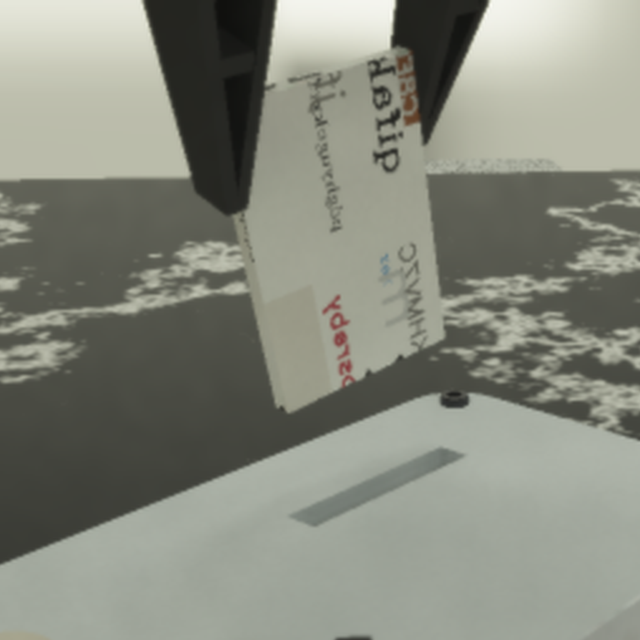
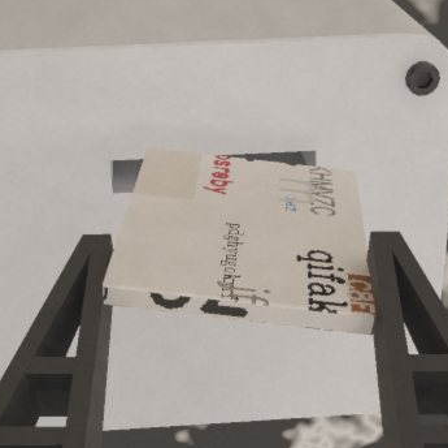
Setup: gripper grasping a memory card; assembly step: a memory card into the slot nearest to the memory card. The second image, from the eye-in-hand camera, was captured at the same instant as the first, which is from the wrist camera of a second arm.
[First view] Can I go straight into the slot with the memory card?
No. Swing the memory card's rear end 5° to the right and 7° away from the viewer, pivoting on its leading end. Twist it 7° anticlockwise, as seen from its rear end. Move the memory card 1.0 mm to the right and 5.8 mm toward the viewer. Then guide it straight in.
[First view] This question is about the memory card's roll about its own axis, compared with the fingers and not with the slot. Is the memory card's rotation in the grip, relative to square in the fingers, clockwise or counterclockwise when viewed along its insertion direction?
Clockwise
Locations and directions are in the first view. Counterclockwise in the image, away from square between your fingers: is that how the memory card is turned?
No
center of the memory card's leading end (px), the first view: [364, 372]
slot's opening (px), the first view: [381, 484]
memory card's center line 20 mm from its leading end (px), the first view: [335, 198]
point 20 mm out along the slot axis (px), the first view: [369, 314]
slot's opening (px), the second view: [214, 172]
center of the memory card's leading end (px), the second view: [250, 167]
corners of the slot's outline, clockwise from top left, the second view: [109, 160], [316, 150], [315, 183], [112, 193]
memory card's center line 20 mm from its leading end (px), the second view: [243, 247]
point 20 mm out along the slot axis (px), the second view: [229, 237]
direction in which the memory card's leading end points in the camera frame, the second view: [0.07, -0.51, 0.85]
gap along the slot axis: 11.6 mm
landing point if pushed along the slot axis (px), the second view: [239, 134]
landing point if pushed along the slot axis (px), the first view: [371, 465]
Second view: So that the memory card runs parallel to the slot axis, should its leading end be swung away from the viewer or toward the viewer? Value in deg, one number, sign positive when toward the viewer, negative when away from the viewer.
0
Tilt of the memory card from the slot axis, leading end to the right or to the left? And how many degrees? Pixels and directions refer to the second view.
9° right
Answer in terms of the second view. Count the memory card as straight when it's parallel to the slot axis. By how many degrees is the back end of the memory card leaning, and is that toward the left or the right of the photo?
9°, toward the left.
